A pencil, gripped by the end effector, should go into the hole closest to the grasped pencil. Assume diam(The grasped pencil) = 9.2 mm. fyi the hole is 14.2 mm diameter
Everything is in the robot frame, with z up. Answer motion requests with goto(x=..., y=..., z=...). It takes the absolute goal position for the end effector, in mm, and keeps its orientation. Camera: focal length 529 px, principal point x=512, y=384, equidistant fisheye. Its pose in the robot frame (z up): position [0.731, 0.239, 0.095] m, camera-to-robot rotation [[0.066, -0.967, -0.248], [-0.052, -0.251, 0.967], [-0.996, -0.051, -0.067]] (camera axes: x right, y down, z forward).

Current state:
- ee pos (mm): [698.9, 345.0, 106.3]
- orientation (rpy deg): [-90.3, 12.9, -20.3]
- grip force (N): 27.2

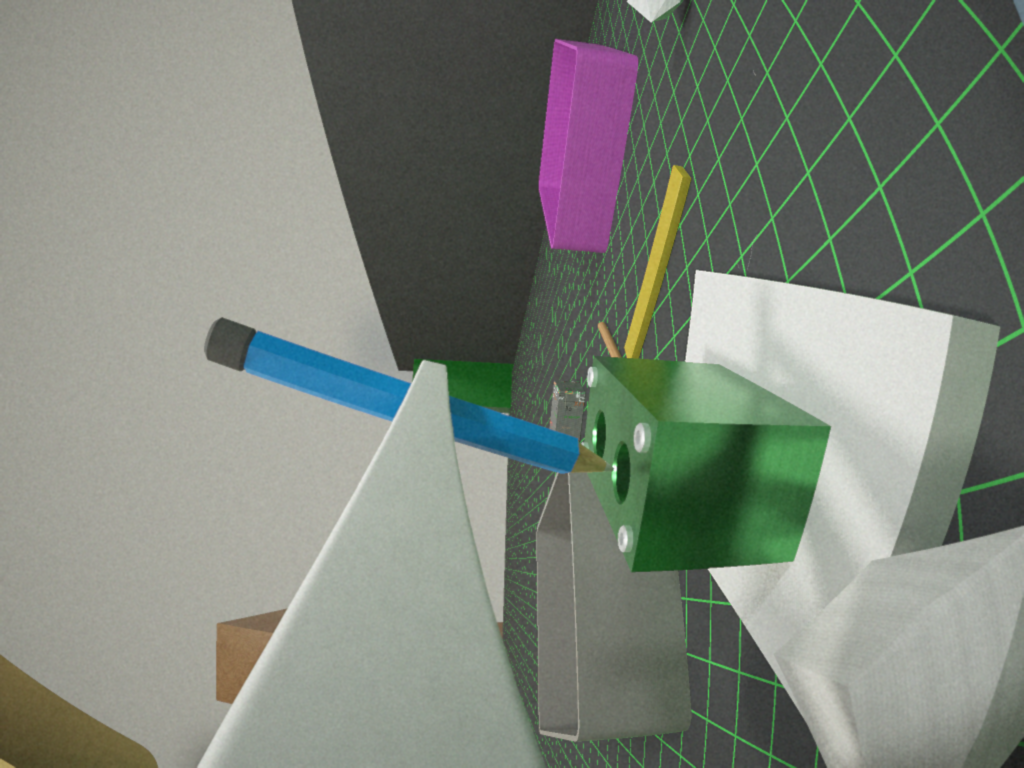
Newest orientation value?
[-90.3, 12.9, -20.3]
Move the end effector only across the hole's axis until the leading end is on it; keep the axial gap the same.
goto(x=697.2, y=347.1, z=106.3)
